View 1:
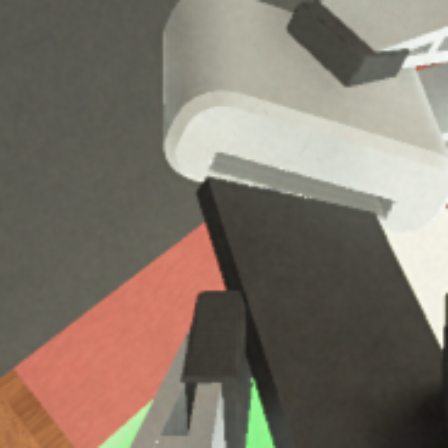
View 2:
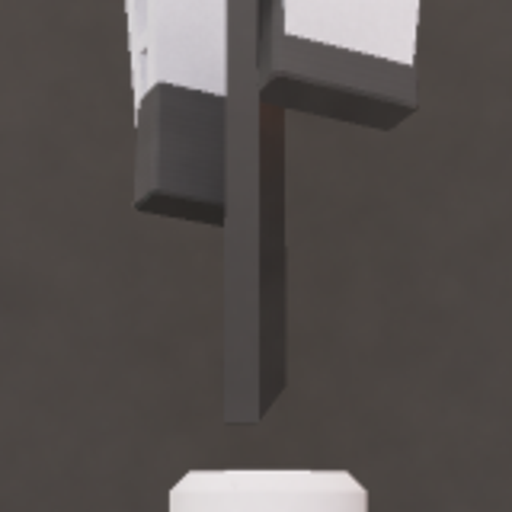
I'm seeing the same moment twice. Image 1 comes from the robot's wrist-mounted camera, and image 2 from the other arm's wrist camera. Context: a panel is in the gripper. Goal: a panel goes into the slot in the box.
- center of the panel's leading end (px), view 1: (289, 202)
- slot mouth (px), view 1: (304, 186)
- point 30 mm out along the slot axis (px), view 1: (327, 305)
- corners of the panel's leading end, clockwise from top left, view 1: (206, 174), (374, 211), (363, 226), (195, 191)
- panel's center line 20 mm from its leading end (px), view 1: (324, 287)
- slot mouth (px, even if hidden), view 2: (235, 477)
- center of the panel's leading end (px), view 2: (258, 403)
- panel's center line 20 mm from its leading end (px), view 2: (258, 250)
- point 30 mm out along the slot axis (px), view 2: (237, 240)
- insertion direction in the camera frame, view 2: [0.00, 0.96, -0.29]
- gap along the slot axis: 9 mm
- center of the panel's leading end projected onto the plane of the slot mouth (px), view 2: (258, 478)
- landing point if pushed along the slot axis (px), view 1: (283, 168)
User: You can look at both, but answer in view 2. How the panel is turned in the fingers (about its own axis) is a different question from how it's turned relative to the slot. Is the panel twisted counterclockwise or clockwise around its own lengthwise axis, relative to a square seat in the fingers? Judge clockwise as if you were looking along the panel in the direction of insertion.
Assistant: clockwise
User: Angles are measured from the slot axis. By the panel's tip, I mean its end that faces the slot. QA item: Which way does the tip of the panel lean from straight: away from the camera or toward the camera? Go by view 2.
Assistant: The tip leans 11° away from the camera.
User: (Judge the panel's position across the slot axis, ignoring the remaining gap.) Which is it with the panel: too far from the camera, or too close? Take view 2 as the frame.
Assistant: Too far from the camera, 6 mm.
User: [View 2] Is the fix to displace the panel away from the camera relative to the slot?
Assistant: No
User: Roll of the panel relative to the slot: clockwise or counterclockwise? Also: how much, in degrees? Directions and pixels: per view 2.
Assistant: 6° clockwise
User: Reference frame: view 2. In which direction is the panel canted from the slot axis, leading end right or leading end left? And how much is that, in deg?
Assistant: 0°
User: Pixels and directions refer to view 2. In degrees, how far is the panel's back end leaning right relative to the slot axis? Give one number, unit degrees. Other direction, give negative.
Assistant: 0
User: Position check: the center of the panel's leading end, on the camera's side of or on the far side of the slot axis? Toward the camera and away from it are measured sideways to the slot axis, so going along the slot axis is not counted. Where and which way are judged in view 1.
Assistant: camera's side
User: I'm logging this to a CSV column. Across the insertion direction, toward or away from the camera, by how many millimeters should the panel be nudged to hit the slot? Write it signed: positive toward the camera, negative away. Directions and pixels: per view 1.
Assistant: -5
